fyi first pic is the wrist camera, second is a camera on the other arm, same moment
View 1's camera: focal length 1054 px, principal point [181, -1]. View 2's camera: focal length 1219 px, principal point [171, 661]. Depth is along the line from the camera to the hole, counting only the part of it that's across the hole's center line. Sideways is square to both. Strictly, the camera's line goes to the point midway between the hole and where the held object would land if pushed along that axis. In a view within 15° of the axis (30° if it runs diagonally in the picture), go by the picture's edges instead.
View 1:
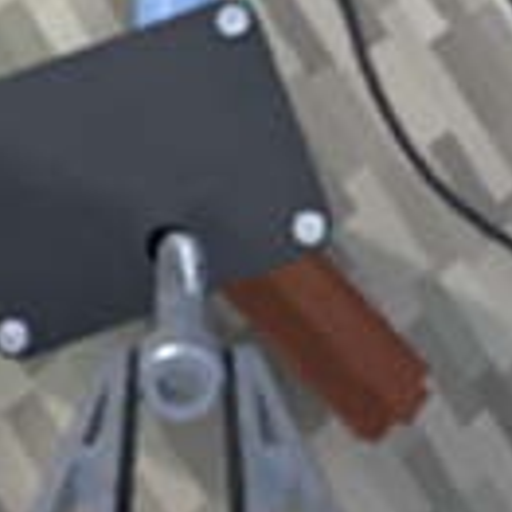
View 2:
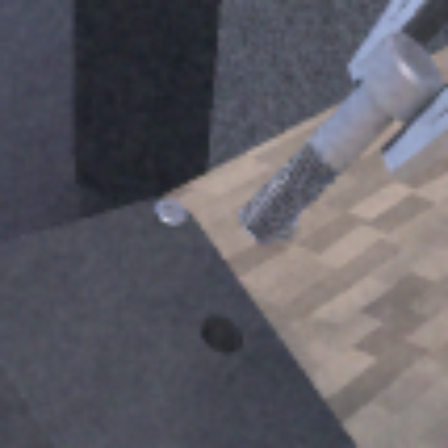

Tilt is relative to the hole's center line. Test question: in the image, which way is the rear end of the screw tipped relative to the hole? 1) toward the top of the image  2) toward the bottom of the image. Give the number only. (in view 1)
2
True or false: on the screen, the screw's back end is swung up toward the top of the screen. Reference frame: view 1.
False
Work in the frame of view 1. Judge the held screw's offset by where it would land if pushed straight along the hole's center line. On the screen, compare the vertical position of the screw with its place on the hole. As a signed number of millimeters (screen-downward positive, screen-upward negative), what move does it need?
+1.6 mm
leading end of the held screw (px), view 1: [181, 253]
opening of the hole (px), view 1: [167, 246]
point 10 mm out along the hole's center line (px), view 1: [165, 252]
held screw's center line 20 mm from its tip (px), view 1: [181, 315]
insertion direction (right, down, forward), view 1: [0.02, 0.12, 0.99]
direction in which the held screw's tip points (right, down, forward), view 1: [0.00, -0.25, 0.97]
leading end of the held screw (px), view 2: [255, 227]
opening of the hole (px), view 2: [221, 334]
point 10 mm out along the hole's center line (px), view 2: [239, 300]
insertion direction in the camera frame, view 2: [-0.29, 0.39, 0.87]
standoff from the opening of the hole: 25.4 mm
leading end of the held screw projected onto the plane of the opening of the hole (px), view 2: [209, 320]
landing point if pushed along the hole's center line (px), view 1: [183, 237]
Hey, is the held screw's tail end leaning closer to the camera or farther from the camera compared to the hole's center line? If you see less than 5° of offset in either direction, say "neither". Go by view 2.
farther
